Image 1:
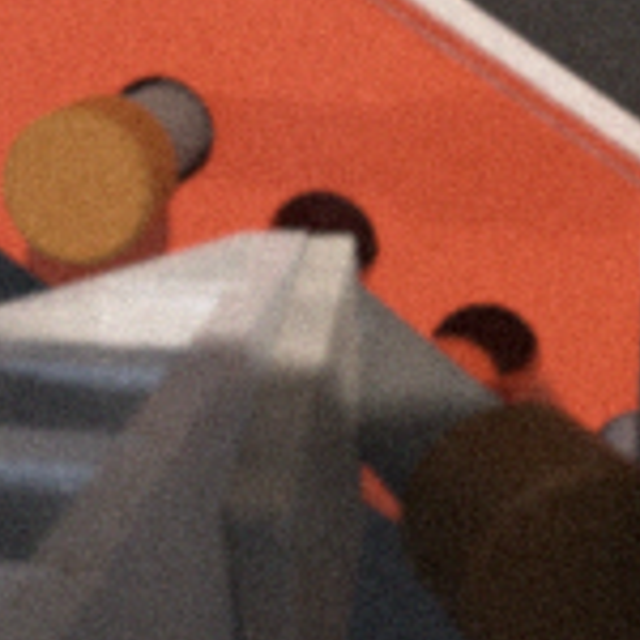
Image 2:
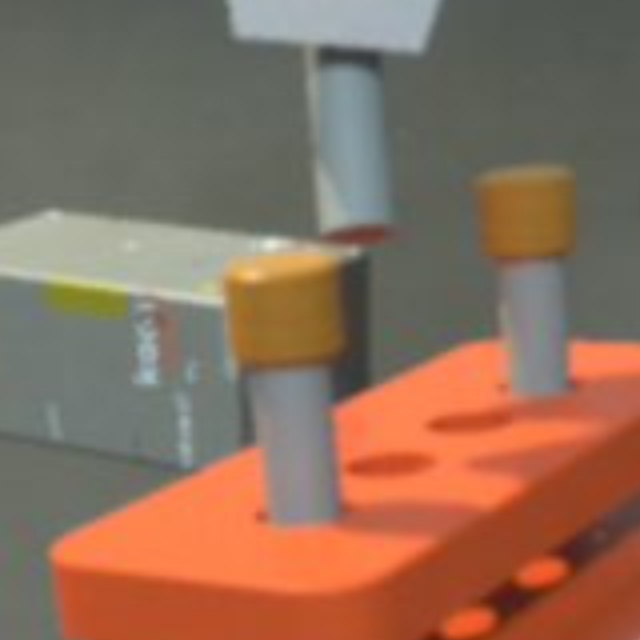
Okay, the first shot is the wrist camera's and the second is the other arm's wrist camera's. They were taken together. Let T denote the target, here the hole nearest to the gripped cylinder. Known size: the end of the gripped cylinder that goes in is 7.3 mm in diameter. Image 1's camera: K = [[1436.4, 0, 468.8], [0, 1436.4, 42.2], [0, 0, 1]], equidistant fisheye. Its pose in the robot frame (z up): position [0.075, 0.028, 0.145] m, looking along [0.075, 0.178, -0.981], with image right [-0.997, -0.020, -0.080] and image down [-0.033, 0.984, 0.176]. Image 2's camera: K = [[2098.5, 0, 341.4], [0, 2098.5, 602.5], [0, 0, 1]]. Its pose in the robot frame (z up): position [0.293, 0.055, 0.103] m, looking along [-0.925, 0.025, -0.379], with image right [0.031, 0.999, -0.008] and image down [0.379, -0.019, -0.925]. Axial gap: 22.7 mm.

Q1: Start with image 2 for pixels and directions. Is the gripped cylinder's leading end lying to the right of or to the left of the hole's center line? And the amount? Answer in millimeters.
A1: 1.3 mm left
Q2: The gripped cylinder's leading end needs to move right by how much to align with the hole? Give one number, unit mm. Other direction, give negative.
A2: 1.3
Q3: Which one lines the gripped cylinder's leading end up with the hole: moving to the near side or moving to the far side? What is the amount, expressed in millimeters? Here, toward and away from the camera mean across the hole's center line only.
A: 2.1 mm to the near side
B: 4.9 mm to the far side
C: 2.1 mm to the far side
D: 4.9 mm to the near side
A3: A
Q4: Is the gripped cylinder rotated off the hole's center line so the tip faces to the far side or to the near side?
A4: Near side
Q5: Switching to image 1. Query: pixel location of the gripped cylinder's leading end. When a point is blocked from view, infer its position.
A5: (309, 311)
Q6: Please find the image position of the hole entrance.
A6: (320, 246)
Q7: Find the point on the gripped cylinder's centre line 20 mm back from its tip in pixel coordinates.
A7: (415, 418)
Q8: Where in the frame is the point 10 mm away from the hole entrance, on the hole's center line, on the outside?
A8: (304, 278)
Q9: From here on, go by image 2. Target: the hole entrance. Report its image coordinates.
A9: (391, 464)
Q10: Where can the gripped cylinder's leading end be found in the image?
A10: (358, 234)
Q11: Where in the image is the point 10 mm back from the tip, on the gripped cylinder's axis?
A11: (349, 133)
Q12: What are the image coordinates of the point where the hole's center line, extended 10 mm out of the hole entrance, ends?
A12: (383, 366)
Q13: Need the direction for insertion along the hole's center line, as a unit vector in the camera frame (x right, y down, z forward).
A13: [0.09, 0.94, 0.33]
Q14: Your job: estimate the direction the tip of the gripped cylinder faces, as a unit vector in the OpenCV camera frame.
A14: [0.08, 0.99, -0.08]
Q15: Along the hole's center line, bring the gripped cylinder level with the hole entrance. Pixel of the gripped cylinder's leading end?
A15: (378, 460)
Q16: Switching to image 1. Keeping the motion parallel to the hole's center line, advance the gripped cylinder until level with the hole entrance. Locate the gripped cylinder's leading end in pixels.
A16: (346, 232)
